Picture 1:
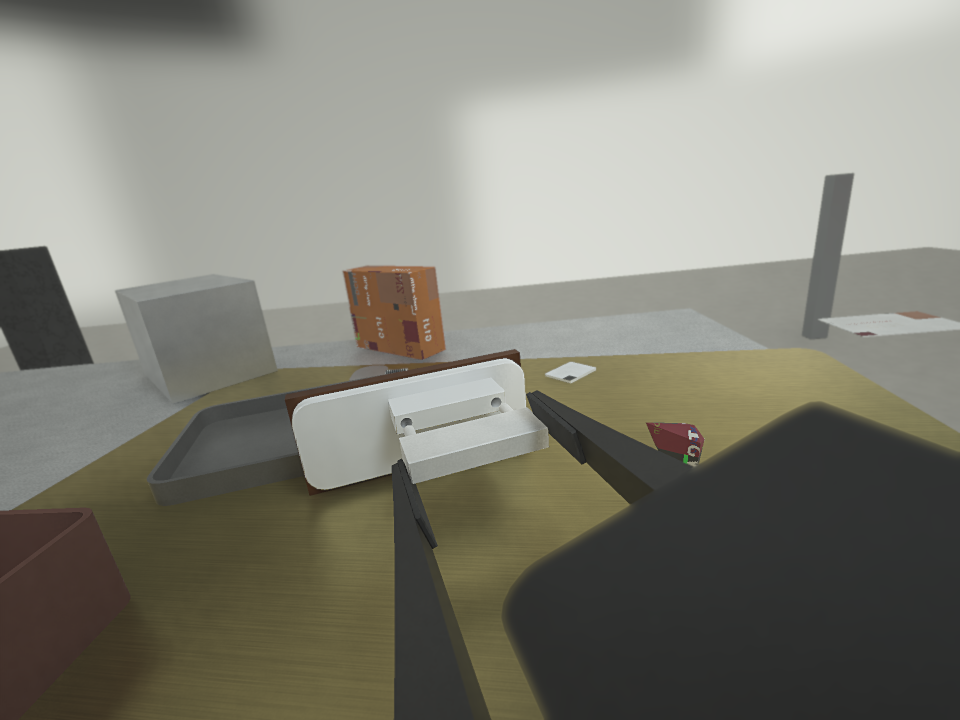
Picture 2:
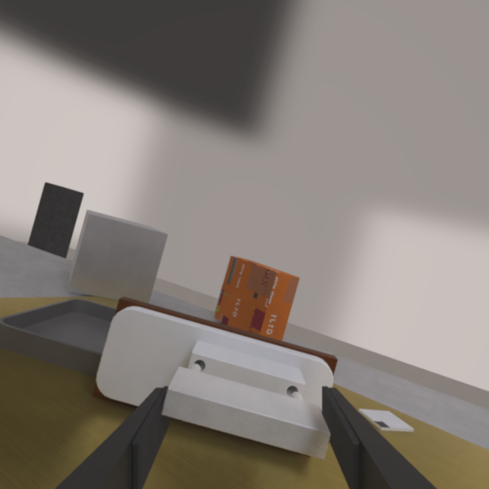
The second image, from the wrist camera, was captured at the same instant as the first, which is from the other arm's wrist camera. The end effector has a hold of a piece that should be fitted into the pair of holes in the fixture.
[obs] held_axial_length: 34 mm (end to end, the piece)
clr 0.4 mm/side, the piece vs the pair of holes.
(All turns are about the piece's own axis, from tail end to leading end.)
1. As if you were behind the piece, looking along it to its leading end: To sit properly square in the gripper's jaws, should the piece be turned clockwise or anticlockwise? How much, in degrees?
Anticlockwise, 16°
